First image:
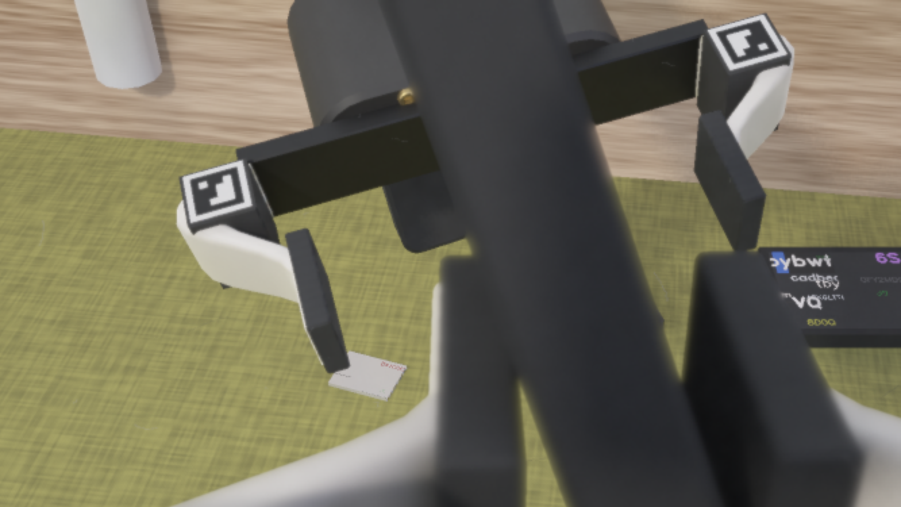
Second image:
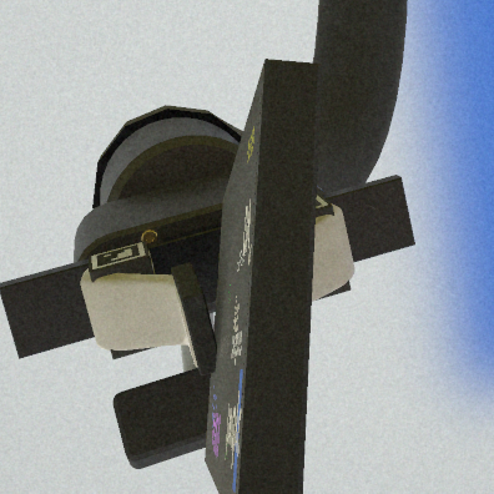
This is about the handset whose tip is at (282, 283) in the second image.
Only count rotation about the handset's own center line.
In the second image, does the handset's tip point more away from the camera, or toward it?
Toward
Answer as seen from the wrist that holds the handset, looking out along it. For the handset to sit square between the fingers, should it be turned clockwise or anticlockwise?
Clockwise
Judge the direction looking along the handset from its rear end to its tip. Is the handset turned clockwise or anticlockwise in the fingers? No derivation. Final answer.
Anticlockwise
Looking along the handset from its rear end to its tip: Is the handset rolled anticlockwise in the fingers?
Yes
